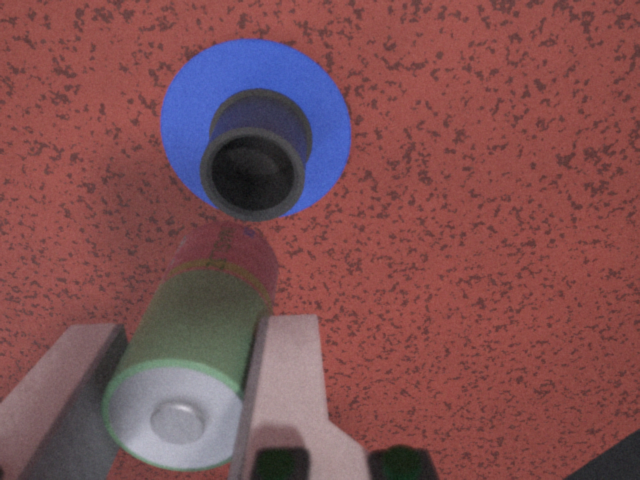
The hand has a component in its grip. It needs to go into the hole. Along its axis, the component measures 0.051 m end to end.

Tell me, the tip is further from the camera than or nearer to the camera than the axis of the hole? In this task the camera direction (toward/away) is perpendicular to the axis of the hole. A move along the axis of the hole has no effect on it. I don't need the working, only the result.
Further

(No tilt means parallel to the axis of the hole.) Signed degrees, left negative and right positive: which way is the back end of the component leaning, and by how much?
-1.9°

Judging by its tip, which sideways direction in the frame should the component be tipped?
Left

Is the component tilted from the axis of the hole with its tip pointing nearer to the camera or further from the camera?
Further
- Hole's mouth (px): [252, 177]
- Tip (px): [227, 267]
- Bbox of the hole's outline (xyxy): [210, 138, 293, 212]
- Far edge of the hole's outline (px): [244, 211]
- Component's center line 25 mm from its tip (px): [207, 328]
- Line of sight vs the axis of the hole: 28.0°
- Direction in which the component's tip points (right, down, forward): [0.01, -0.47, 0.88]
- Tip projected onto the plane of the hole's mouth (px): [247, 182]
